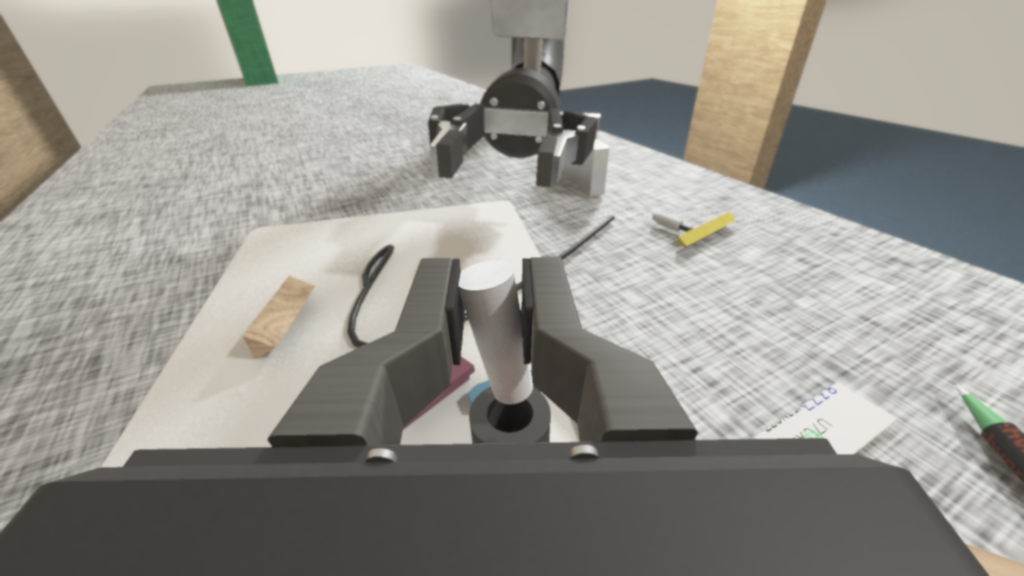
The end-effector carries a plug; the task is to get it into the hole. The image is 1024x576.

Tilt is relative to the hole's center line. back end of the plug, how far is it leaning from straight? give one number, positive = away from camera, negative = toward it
+4.8°

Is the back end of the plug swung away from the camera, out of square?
Yes

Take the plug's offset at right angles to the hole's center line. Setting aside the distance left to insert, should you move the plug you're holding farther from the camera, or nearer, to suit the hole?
Nearer

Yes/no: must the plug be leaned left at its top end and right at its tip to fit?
no

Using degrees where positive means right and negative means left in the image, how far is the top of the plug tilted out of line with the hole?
-9.0°

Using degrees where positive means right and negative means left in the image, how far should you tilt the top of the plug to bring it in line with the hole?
9.0°

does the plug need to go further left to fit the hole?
yes

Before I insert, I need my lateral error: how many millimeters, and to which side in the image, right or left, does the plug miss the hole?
1.4 mm, right

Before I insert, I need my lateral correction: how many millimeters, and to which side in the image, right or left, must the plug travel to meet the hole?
1.4 mm, left
